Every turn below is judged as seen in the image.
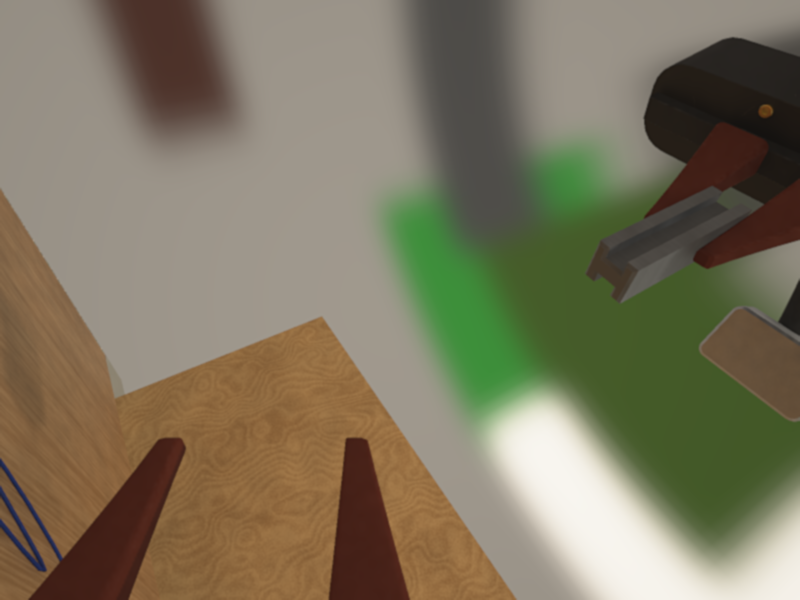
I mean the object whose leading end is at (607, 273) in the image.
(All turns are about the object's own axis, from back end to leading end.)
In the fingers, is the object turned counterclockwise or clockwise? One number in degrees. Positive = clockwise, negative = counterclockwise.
3
